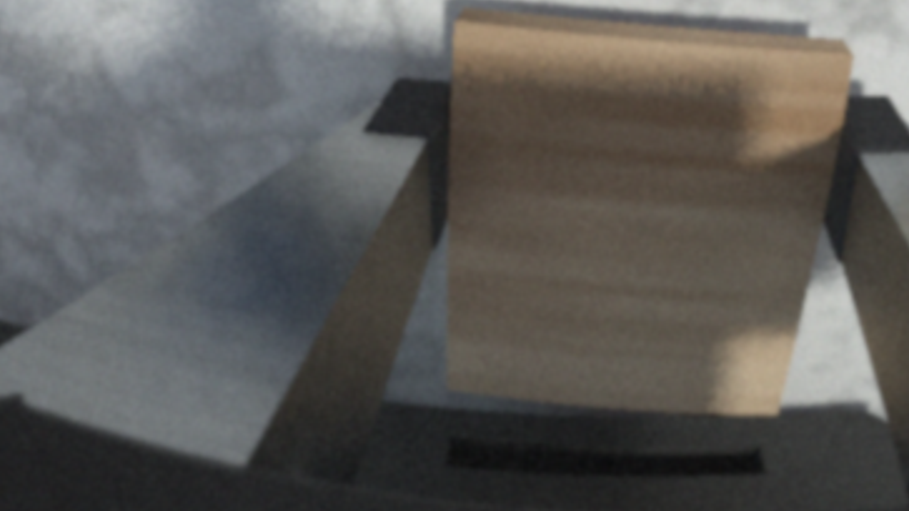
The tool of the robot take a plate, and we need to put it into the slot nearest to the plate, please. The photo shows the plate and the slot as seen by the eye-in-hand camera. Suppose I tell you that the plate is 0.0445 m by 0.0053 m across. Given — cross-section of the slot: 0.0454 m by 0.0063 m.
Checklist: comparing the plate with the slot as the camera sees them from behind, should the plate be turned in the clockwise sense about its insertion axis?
No

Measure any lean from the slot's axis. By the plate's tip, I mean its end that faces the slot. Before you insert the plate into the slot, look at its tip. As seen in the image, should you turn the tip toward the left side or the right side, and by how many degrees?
The right side, 2.4 degrees
